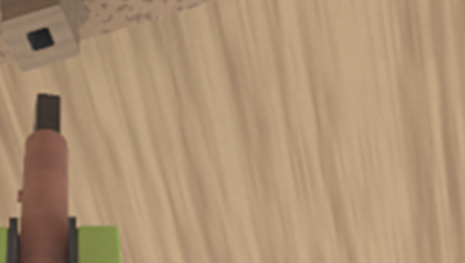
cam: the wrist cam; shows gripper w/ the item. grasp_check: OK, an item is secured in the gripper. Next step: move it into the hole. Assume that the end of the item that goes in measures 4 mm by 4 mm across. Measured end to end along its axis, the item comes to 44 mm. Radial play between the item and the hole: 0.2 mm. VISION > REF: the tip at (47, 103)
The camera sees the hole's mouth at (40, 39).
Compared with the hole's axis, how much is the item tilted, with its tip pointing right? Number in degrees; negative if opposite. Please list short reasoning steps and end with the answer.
Tip at (47, 103)
30 mm back along its center line: (43, 234)
If it were straight, that would be at (48, 244)
The difference has a component of 4.3 px left
At about 7.36 px/mm, that's 4.3 / 7.36 = 0.6 mm
Its rear end leans asin(0.6 / 30) = 1° that way, so its tip points right
Answer: 1

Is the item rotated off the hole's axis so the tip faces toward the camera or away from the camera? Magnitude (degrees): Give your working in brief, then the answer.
If it were straight, the item would be seen about 38° from end-on
It's seen about 35° from end-on
Its rear end leans 38 - 35 = 3° toward the camera, so its tip points away from the camera
Answer: Away, 3 degrees

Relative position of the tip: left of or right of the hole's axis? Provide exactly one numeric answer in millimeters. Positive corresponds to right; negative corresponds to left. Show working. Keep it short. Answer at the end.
Tip at (47, 103), hole at (40, 39)
Gap along the axis ≈ 18.5 mm
Pushed straight in, it lands at (47, 38)
Its miss has a component of 6.7 px right
Scale that way ≈ 5.53 px/mm
Offset = 6.7 / 5.53 = 1.2 mm
Answer: 1.2

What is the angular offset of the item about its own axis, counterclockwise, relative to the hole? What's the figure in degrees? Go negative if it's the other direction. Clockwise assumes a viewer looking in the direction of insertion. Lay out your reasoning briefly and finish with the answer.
Across its tip, its midline runs from (35, 101) to (59, 105)
Matched to the hole, that would run from (35, 107) to (59, 100)
So it's rolled about 29° clockwise
Answer: -29
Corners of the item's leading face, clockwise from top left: (37, 91), (61, 95), (57, 115), (33, 112)
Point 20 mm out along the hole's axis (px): (40, 110)
